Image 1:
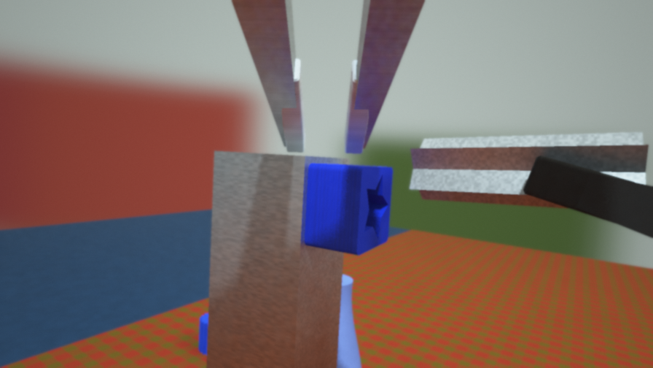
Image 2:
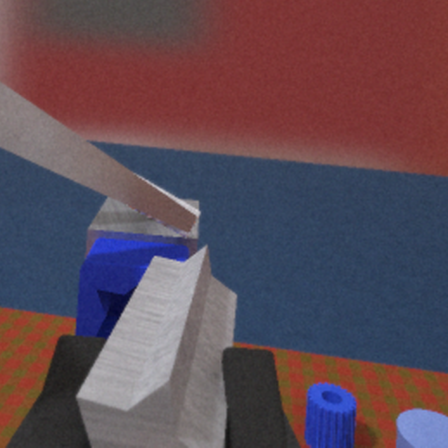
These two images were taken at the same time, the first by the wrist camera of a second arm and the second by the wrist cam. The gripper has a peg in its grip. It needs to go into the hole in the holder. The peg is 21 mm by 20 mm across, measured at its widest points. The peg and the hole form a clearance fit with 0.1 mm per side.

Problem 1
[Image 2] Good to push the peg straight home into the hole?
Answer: Not yet. Swing the peg's tail end 5.6° right and 2.2° to the far side, pivoting on its leading end. Move the peg 12.9 mm left and 14.5 mm to the far side. Then push it straight in.
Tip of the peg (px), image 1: (419, 169)
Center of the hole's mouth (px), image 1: (376, 207)
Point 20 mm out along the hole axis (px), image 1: (440, 215)
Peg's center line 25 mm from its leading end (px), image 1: (499, 170)
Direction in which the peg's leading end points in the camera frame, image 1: [-0.83, -0.04, 0.56]
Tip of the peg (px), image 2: (189, 288)
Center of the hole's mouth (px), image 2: (130, 319)
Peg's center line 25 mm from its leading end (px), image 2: (174, 339)
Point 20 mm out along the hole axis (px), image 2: (117, 365)
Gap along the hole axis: 9.2 mm
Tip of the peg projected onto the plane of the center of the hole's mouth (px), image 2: (190, 272)
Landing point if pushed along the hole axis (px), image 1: (393, 167)
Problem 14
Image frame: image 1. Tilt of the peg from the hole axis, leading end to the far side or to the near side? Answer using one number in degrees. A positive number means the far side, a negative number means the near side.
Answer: +5.6
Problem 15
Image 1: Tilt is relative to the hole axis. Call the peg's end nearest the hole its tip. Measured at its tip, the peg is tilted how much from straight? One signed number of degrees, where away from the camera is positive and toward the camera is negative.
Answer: +5.6°
